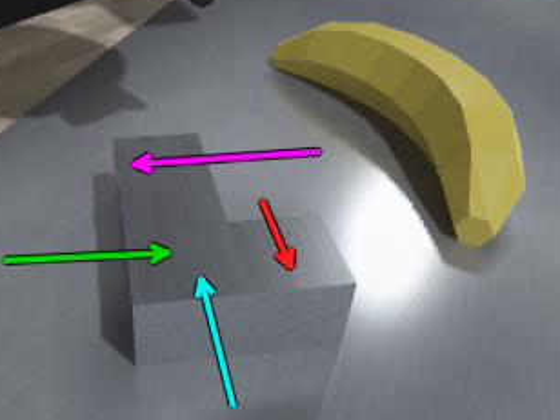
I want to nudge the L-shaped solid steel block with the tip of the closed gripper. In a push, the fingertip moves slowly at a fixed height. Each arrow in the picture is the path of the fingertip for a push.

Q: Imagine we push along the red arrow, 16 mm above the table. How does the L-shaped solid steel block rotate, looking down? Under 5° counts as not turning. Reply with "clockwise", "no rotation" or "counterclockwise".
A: clockwise
